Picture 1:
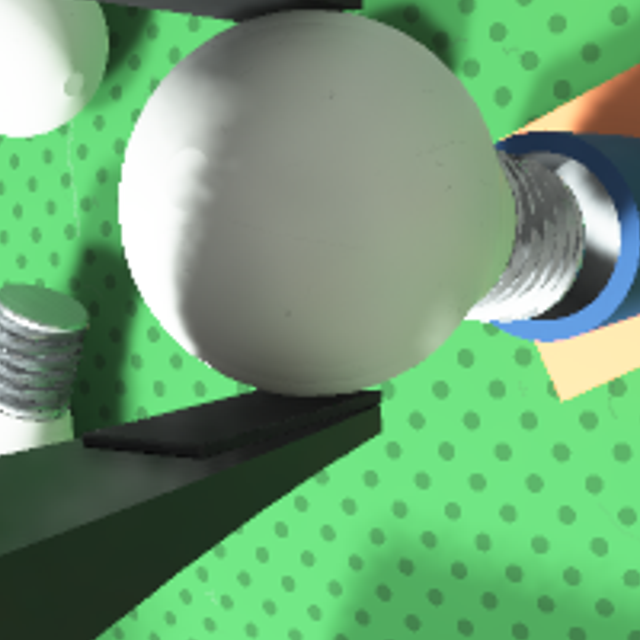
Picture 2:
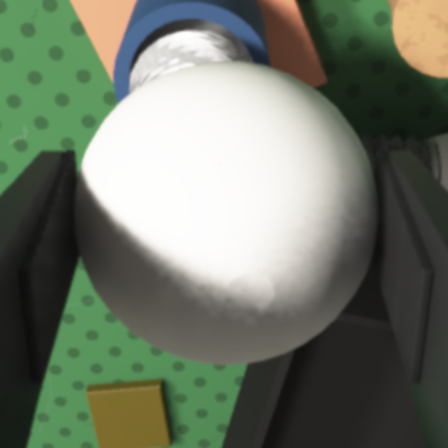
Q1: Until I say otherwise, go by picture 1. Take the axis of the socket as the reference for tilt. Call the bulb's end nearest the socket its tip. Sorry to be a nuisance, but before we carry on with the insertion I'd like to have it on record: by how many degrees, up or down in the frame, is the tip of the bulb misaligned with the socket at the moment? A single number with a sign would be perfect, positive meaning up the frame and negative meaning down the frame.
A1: -7.7°
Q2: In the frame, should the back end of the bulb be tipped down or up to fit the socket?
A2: down
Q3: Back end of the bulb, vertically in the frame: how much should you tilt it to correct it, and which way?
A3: 7.7°, down
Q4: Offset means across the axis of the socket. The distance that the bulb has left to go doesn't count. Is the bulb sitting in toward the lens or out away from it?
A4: out
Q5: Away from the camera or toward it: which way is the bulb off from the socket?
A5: away
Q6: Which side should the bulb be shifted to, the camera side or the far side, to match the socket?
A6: The camera side, 1 mm.
